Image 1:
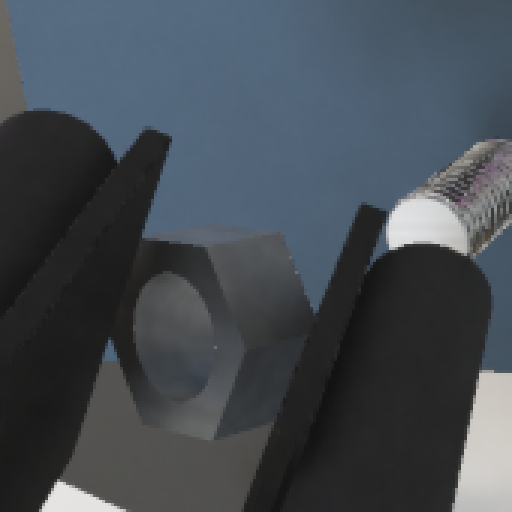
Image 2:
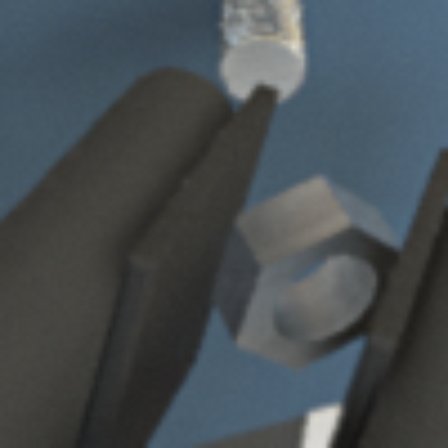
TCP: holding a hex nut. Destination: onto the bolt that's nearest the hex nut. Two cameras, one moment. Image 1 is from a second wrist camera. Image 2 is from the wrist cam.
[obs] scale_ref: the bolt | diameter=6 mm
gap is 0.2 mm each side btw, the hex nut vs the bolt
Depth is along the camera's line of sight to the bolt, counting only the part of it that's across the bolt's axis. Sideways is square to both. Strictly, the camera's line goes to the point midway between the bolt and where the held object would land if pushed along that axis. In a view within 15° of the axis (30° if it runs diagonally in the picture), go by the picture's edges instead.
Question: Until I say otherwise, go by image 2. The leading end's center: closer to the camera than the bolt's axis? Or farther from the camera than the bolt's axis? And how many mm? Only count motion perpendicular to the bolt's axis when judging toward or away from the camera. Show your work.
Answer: Image 2: leading end at (292, 245), bolt at (263, 71)
Image 1: leading end at (253, 317), bolt at (426, 238)
Let g be the gap along the axis, d the offset away from image 2's camera, and s the offset to the right in image 2
s ≈ 1.6 mm
In image 2 it looks 10.8 mm out along the axis: 0.49 g + 0.87 d - 0.01 s = 10.8
In image 1 it looks 9.5 mm out along the axis: 0.54 g - 0.63 d + 0.56 s = 9.5
Solving: g = 18.4 mm, d = 2.1 mm
=> 2.1 mm farther
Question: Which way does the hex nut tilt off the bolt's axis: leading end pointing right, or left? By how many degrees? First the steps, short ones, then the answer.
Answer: Leading end at (292, 245)
10 mm back along its center line: (359, 355)
If it were straight, that would be at (296, 354)
The difference has a component of 63.0 px right
At about 18.38 px/mm, that's 63.0 / 18.38 = 3.4 mm
Its back end leans asin(3.4 / 10) = 20° that way, so its leading end points left
=> 20 degrees left
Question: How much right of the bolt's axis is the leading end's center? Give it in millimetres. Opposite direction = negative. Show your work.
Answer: Leading end at (292, 245), bolt at (263, 71)
Gap along the axis ≈ 18.4 mm
Pushed straight on, it lands at (286, 94)
Its miss has a component of 22.6 px right
Scale that way ≈ 14.26 px/mm
Offset = 22.6 / 14.26 = 1.6 mm
=> 1.6
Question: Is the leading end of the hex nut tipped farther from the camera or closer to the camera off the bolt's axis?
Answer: closer
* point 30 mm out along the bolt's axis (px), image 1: (149, 464)
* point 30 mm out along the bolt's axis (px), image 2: (266, 348)
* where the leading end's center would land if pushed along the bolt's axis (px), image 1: (405, 203)
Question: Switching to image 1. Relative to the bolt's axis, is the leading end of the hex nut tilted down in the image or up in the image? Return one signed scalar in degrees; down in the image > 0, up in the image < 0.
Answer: 19
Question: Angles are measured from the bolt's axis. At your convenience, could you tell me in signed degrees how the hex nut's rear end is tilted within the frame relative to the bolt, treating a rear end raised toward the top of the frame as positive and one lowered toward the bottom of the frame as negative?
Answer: +19°
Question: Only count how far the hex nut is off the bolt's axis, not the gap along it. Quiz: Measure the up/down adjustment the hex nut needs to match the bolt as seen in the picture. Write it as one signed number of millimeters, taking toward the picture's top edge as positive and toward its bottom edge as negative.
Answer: -2.5 mm
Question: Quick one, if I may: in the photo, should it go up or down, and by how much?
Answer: Down, 2.5 mm
